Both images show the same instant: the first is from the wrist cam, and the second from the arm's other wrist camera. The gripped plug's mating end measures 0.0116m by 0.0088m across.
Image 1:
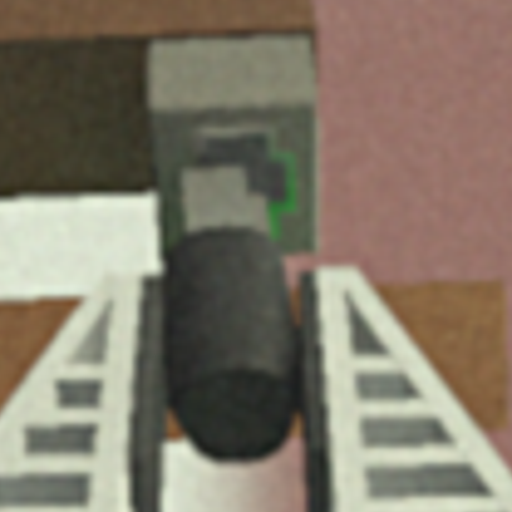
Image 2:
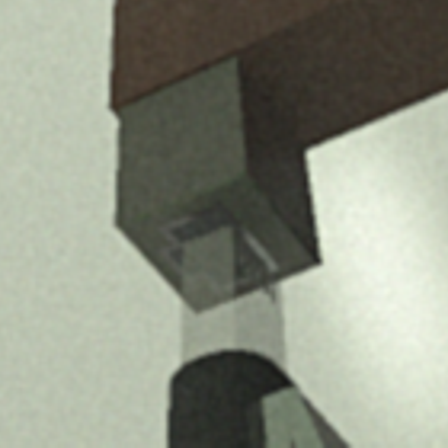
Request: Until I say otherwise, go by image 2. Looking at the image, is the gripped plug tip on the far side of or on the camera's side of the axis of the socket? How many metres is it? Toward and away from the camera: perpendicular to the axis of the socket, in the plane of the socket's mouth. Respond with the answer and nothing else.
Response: Camera's side, 0.0027 m
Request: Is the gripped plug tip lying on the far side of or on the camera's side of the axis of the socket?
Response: Camera's side
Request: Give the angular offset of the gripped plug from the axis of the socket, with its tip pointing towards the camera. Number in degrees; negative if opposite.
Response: +1
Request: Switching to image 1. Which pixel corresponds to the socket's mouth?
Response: (236, 183)
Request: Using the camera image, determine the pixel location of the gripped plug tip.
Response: (214, 215)
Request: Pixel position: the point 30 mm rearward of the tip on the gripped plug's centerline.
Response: (232, 362)
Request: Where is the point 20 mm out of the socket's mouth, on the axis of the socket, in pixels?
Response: (241, 272)
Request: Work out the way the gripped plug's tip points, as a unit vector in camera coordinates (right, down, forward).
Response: [-0.07, -0.55, 0.83]
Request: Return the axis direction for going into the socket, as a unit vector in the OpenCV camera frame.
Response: [-0.02, -0.55, 0.83]
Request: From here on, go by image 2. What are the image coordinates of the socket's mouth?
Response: (219, 248)
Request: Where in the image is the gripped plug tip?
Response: (233, 262)
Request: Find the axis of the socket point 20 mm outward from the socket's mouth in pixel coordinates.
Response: (228, 413)
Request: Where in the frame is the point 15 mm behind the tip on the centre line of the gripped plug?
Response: (235, 389)
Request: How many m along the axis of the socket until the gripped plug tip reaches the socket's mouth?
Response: 0.0041 m
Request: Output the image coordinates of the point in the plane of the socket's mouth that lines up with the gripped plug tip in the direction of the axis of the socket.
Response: (231, 232)
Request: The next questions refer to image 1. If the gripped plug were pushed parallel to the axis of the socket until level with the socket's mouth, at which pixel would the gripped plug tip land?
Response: (213, 198)
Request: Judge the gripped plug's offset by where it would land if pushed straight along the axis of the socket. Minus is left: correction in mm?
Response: 2.6 mm
